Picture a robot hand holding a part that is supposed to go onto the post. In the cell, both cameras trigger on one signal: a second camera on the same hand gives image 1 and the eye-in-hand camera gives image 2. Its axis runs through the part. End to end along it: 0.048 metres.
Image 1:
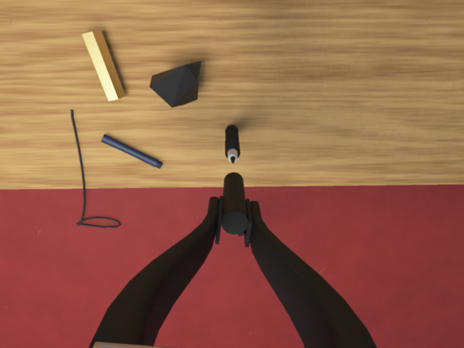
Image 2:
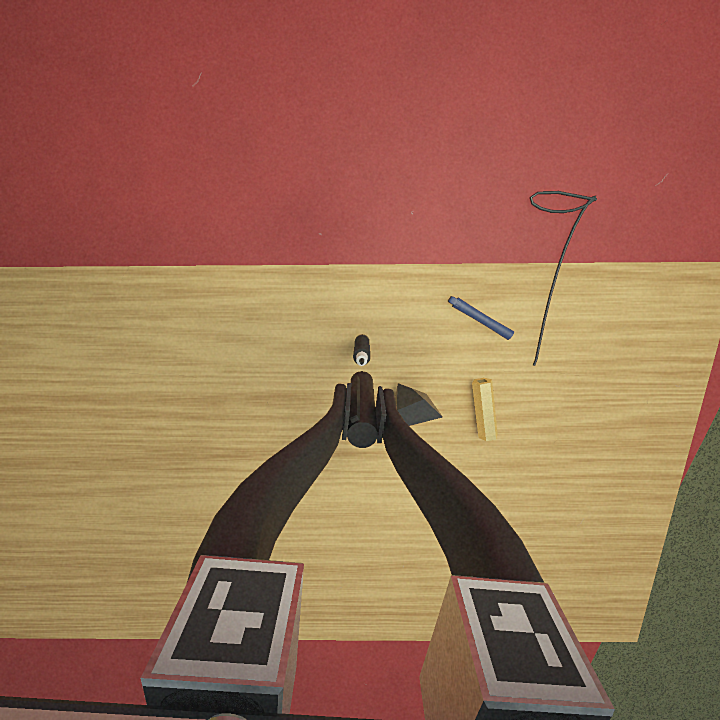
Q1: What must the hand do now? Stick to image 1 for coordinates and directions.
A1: Tilt the part's back end 7° away from the camera, pivoting on its leading end. Shift the part 1.5 mm away from the camera. Then slide it straight on.
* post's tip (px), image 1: (233, 162)
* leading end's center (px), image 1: (233, 181)
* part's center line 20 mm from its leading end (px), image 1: (234, 195)
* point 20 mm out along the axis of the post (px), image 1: (233, 175)
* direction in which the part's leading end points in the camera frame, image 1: [0.00, -0.37, 0.93]
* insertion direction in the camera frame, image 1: [-0.01, -0.47, 0.88]
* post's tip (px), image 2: (361, 363)
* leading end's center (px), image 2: (361, 381)
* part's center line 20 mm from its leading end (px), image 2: (361, 399)
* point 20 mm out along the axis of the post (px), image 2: (361, 372)
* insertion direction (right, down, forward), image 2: [0.01, -0.25, 0.97]
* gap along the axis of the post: 29.7 mm
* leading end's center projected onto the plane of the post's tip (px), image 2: (362, 365)
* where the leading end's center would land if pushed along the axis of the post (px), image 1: (232, 160)
